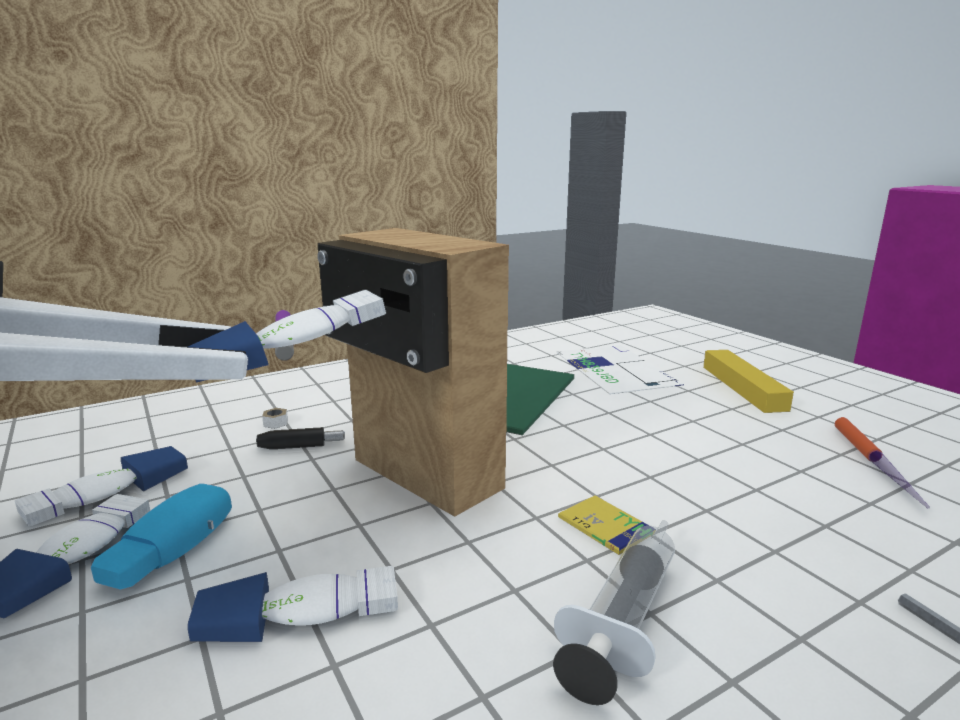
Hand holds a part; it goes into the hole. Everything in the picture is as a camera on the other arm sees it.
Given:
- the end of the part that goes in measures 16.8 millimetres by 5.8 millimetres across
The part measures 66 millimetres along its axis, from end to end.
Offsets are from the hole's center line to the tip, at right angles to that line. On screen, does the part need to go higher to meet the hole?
No

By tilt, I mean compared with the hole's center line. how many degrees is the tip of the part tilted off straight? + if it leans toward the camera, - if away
+18°

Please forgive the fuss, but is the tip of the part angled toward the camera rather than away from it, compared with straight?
Yes

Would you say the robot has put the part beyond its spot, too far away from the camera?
No

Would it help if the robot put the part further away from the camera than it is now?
Yes

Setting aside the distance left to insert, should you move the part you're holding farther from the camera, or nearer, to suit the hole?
Farther

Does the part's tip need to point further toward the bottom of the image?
Yes

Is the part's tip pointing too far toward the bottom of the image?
No
